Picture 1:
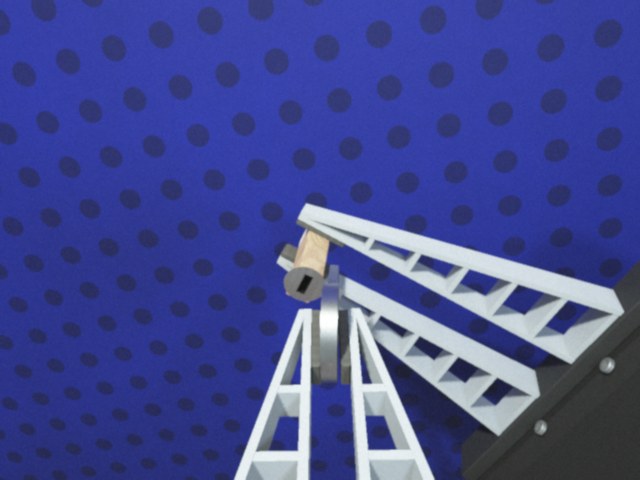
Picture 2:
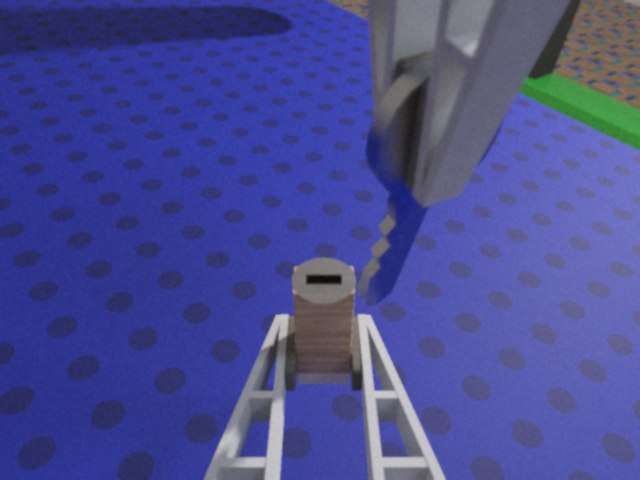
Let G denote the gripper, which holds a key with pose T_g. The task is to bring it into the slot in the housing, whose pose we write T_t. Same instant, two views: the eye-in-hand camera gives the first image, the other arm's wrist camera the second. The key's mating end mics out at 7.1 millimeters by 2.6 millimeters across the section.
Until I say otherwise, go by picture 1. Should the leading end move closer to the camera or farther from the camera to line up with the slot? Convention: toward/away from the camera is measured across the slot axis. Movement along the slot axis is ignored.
Farther

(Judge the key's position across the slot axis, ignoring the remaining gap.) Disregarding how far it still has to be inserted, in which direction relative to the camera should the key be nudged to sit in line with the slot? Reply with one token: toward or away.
away

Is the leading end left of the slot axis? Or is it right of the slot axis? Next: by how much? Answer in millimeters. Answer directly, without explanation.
8.4 mm right

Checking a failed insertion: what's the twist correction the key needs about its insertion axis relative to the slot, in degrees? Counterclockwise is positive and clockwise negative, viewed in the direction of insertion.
-25°

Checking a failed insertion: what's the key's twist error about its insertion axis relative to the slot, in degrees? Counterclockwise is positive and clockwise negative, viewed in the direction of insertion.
25°

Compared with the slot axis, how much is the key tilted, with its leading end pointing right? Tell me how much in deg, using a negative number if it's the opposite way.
-1

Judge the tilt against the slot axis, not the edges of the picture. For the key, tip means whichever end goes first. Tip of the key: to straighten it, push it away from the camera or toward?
Toward
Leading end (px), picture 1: (334, 272)
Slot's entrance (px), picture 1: (304, 284)
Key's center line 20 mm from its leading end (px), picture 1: (332, 300)
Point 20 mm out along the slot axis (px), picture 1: (295, 326)
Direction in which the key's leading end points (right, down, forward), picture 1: [0.05, -0.32, 0.95]
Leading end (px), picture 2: (368, 301)
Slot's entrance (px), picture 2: (323, 279)
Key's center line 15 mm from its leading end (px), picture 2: (392, 242)
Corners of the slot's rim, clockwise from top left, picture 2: (306, 274), (341, 274), (342, 284), (305, 284)
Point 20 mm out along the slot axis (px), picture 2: (324, 200)
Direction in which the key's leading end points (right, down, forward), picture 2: [-0.22, 0.76, 0.61]
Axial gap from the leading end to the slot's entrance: 0.5 mm
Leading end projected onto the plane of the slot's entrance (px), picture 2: (368, 302)
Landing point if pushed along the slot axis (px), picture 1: (334, 271)
